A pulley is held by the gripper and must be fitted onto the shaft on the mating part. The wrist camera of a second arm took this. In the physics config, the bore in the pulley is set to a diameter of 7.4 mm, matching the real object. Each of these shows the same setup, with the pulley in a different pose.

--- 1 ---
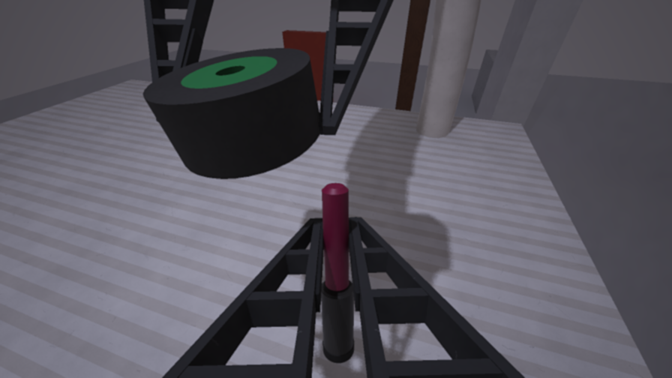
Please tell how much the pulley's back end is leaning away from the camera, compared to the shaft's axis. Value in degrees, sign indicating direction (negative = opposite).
-19.4
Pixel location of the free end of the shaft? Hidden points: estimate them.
x=335, y=185
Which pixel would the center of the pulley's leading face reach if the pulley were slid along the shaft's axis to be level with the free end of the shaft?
x=259, y=172

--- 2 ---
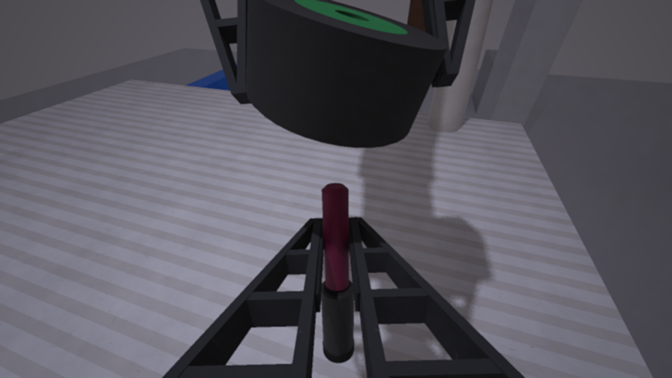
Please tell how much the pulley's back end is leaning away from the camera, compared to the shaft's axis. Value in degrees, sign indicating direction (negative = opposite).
-20.2
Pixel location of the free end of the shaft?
x=335, y=185
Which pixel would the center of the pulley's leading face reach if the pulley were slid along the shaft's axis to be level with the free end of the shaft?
x=333, y=181
